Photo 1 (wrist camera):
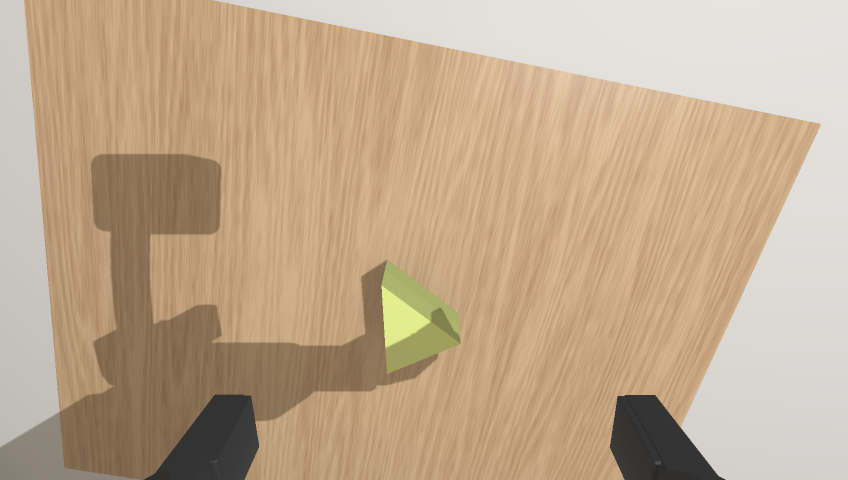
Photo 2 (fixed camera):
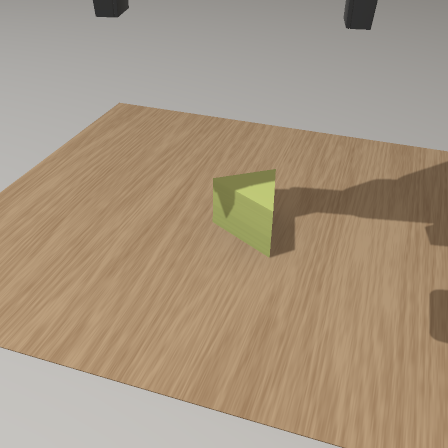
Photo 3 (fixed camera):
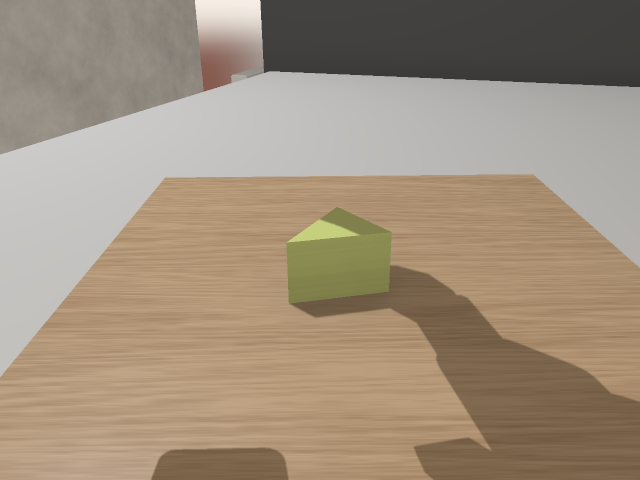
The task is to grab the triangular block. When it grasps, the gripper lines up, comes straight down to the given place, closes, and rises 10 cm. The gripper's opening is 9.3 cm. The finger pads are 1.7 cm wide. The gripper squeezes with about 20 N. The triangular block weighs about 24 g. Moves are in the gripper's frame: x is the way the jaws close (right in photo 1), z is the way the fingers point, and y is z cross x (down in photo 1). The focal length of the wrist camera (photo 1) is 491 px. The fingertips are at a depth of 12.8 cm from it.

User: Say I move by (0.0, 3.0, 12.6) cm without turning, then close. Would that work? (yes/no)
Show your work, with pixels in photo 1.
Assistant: Open fingertips: (343, 299) and (521, 299)
Their height above the table: 0.5 cm
Way in: clear.
The fingers overlap it by 2.6 cm from their tips.
Width at the pads: 3.1 cm
Once gripped, the pads press on it about 25° from head-on.
Weight: about 24 g
Center of mass: (411, 319), 0.5 cm horizontally from the middle of where it's gripped
The pads can hold that.
Answer: yes

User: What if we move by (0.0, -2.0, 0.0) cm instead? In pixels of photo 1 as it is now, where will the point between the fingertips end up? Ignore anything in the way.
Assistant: (433, 355)

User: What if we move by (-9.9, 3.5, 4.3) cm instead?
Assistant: (167, 416)

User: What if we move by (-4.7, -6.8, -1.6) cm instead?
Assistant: (174, 178)

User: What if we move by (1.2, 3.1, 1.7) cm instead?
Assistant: (471, 462)

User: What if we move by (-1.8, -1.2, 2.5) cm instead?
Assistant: (372, 331)
